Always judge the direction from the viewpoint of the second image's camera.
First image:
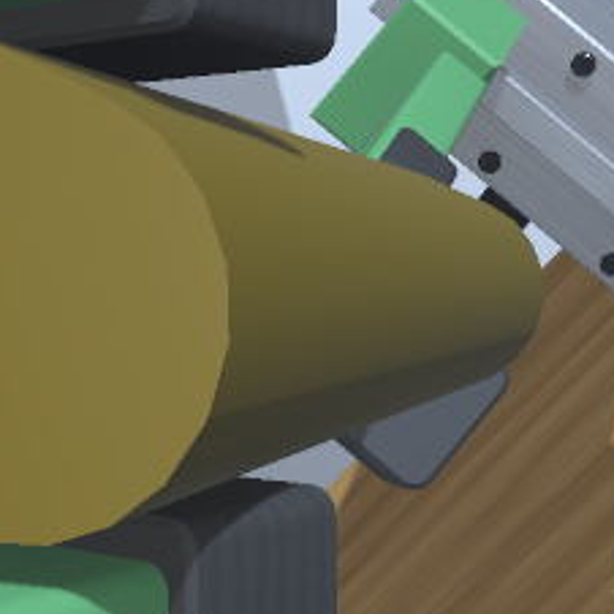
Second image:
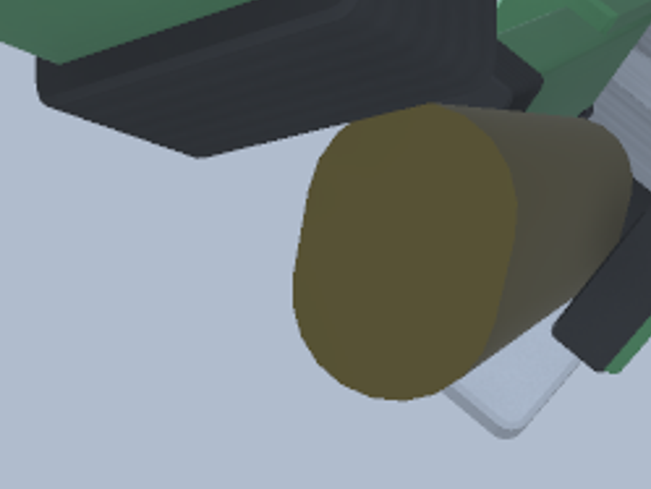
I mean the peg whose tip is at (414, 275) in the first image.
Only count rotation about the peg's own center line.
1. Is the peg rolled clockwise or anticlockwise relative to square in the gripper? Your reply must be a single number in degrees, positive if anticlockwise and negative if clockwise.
25
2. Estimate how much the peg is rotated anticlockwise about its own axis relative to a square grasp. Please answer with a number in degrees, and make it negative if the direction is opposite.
25
